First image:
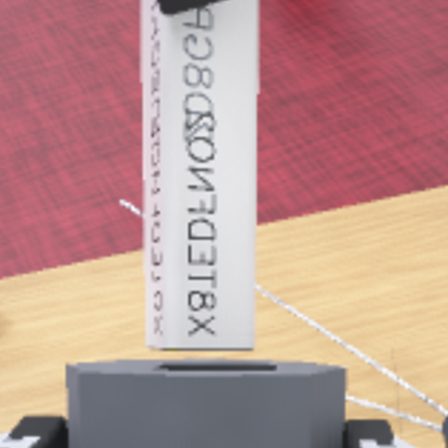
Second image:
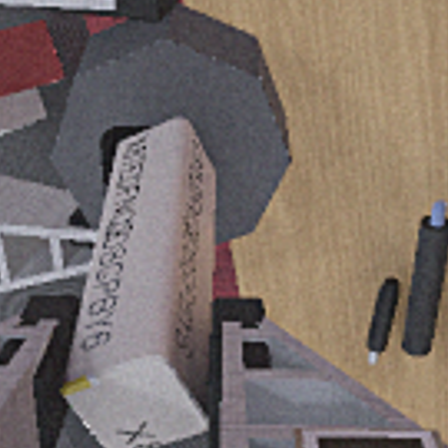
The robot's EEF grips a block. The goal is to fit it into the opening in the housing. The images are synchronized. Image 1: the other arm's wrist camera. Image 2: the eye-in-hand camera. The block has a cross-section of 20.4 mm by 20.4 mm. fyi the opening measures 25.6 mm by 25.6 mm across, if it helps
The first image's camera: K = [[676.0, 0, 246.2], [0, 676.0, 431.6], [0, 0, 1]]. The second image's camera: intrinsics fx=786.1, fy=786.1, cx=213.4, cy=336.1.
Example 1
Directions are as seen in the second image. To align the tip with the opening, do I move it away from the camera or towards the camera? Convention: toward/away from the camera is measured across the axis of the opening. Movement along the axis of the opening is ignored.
Away

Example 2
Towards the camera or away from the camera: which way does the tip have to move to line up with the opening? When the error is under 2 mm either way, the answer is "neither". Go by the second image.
Away

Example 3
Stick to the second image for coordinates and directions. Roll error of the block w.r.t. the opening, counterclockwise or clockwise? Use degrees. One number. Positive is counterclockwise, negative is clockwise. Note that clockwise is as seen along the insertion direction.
25

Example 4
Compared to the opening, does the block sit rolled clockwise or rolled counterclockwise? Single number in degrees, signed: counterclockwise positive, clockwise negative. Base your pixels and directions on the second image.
25

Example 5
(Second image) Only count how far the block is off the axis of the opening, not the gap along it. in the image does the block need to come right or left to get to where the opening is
left

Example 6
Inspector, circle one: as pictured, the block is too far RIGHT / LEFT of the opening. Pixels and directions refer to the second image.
Right

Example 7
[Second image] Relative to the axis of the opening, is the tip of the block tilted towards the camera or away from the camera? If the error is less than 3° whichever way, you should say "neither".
neither

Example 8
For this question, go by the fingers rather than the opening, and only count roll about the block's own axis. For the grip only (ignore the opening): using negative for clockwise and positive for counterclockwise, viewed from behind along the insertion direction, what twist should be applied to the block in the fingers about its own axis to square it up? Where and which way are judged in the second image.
-25°

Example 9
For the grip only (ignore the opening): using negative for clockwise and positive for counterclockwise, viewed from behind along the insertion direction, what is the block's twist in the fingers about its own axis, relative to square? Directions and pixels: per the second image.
25°
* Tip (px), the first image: [199, 349]
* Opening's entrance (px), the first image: [217, 366]
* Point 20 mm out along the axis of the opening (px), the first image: [217, 271]
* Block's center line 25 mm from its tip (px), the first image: [198, 232]
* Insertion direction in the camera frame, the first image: [-0.01, 0.99, 0.16]
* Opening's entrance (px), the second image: [151, 170]
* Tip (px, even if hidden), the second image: [167, 162]
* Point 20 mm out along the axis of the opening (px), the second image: [144, 211]
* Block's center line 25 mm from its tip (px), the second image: [160, 214]
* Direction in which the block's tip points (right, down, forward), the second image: [0.02, -0.65, 0.76]
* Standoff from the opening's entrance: 4 mm
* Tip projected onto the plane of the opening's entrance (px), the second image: [168, 155]
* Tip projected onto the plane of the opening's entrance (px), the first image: [199, 365]

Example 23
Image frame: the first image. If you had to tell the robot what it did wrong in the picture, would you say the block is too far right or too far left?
I'd say it's too far left.

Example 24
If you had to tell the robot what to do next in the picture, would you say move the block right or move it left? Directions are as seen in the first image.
I'd say move it right.
